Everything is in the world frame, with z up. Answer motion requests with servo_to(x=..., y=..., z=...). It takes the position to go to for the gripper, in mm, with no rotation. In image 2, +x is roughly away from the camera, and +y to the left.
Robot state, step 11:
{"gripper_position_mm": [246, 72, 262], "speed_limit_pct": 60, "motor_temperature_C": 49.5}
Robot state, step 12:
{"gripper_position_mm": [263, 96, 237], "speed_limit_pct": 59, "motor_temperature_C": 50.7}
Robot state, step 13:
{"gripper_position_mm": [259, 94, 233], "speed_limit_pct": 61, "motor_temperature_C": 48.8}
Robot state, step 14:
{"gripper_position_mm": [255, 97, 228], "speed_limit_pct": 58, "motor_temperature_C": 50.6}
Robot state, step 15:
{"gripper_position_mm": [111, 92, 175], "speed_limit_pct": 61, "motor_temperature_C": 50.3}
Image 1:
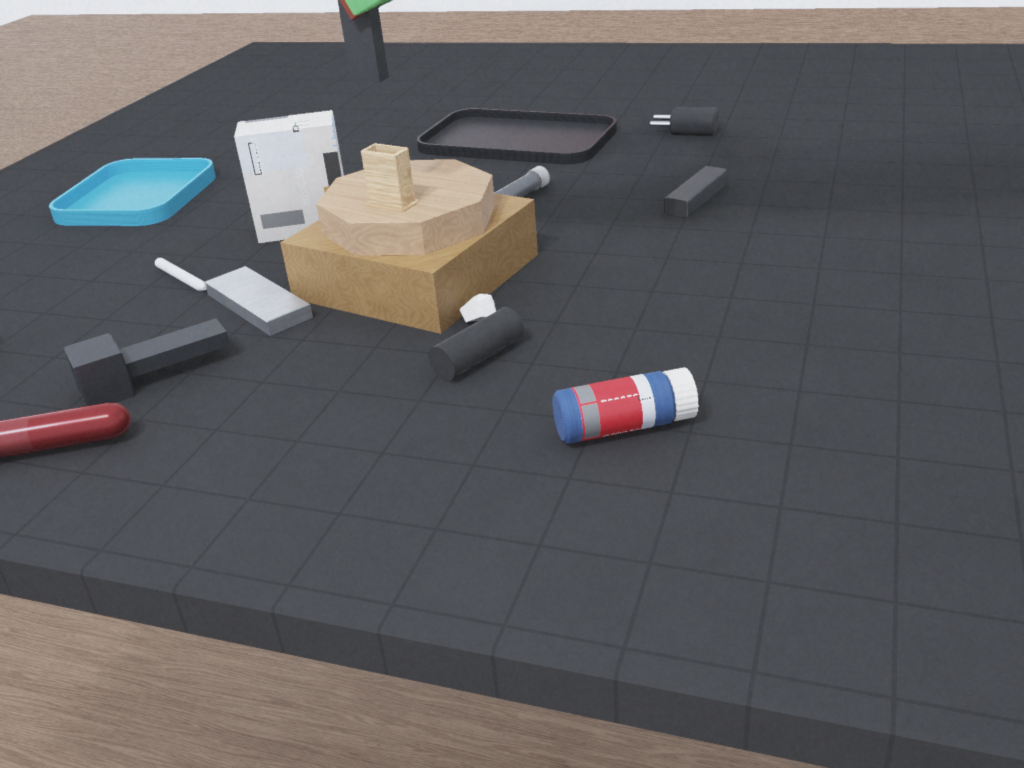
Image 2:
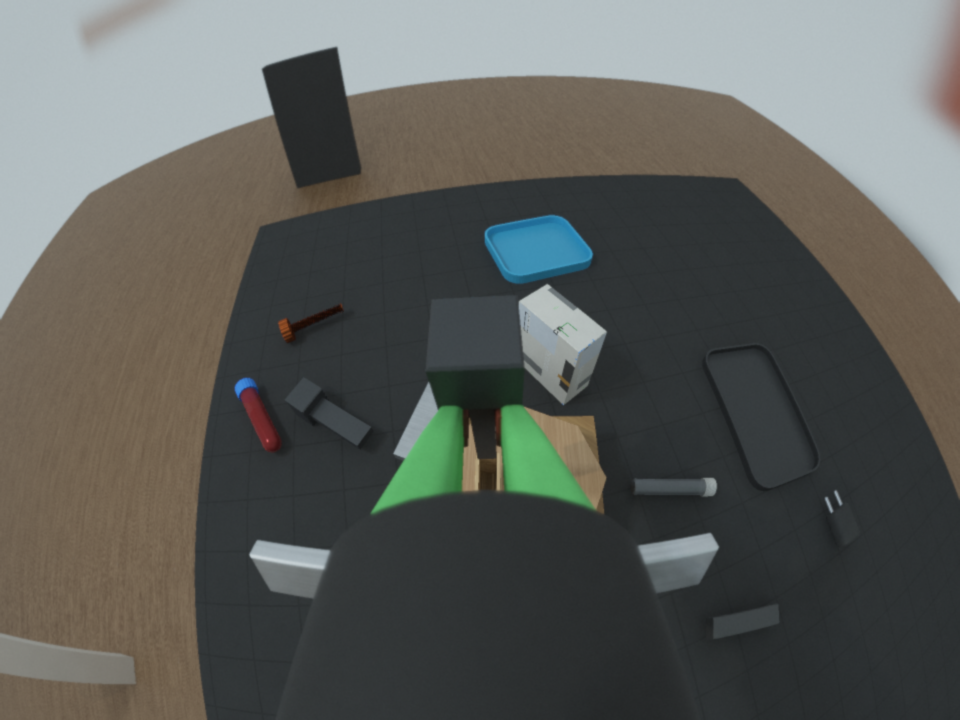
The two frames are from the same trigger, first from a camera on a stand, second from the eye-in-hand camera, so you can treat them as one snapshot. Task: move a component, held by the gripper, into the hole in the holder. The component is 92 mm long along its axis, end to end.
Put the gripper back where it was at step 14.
servo_to(x=255, y=97, z=228)
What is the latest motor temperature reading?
50.3 C
